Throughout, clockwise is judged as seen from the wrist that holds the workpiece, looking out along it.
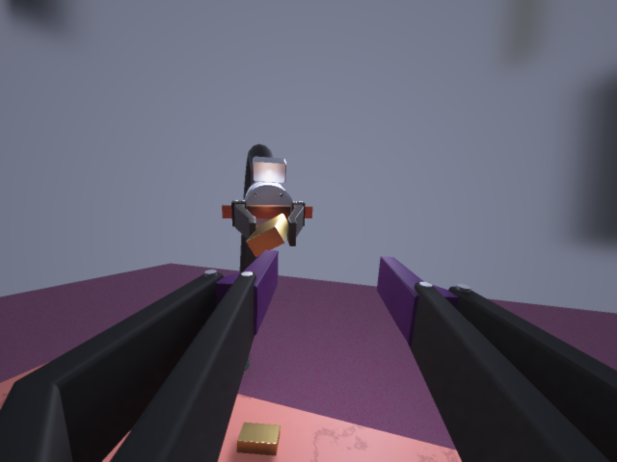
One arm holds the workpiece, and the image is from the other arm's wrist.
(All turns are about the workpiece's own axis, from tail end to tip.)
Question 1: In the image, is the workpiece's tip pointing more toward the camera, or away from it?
toward
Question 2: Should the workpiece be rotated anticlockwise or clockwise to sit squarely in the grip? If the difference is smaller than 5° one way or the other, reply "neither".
anticlockwise
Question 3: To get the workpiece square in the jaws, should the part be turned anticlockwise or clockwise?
anticlockwise
